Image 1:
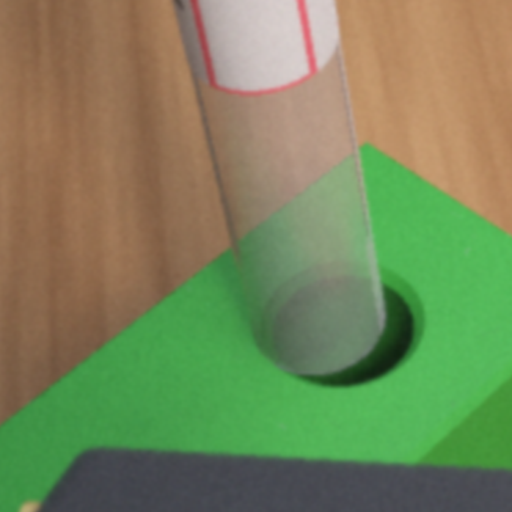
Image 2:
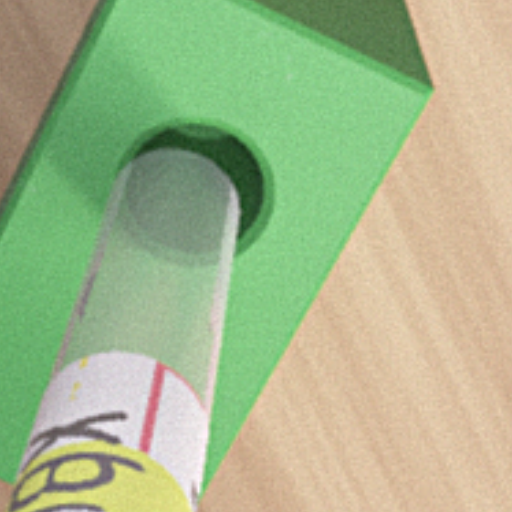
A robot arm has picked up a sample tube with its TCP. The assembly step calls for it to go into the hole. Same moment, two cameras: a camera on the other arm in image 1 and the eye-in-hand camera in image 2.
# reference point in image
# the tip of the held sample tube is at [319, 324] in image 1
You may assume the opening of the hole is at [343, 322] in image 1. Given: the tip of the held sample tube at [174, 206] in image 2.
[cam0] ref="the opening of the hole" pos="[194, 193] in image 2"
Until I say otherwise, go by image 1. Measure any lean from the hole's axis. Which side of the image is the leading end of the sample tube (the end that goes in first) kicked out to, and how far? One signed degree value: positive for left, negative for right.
-3.8°

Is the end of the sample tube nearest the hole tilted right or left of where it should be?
right

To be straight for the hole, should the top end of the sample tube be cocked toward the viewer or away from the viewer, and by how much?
Away from the viewer, 2.0°

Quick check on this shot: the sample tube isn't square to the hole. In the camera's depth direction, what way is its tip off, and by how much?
Away from the camera, 2.0°

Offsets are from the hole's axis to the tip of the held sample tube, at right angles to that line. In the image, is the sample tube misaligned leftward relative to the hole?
Yes
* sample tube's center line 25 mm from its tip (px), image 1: [296, 209]
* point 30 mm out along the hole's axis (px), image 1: [331, 175]
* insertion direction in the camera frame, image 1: [0.00, 0.75, 0.66]
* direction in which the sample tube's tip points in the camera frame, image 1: [0.06, 0.72, 0.69]
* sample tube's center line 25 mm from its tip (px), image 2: [154, 288]
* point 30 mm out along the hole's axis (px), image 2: [184, 280]
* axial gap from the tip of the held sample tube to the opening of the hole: 1 mm
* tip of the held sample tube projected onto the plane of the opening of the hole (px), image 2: [174, 204]
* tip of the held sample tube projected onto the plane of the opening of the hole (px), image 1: [319, 327]

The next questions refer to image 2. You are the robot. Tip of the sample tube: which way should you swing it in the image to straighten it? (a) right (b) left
b

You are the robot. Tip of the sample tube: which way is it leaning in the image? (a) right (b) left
a
